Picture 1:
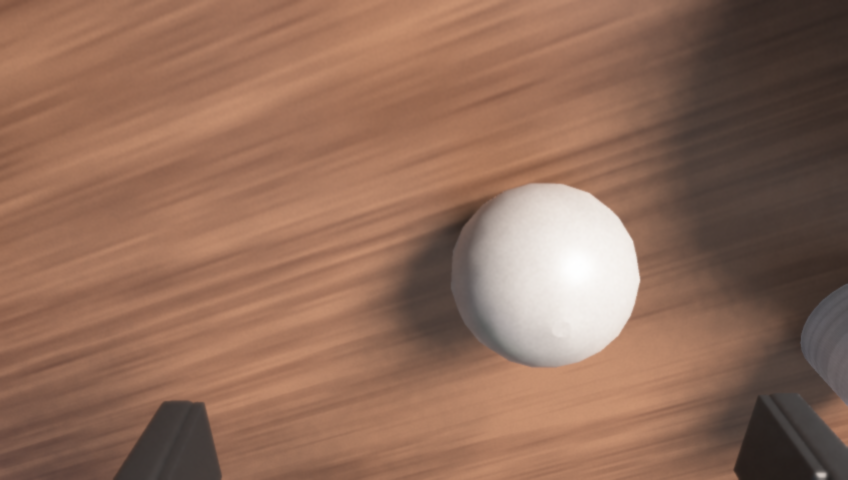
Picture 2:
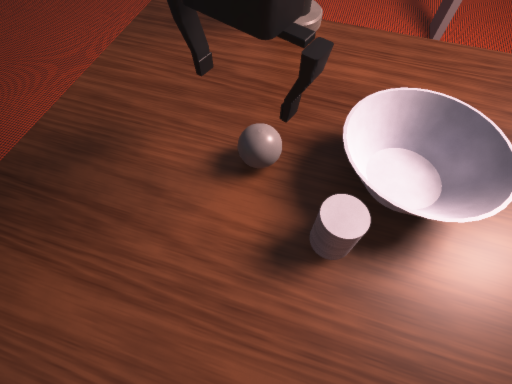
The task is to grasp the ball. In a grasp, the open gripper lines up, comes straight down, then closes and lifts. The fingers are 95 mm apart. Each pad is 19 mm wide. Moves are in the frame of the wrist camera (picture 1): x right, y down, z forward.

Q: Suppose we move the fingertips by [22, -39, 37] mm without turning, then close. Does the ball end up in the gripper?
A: No.

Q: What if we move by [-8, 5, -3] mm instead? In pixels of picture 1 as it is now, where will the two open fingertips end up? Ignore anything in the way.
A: [164, 474] and [708, 467]
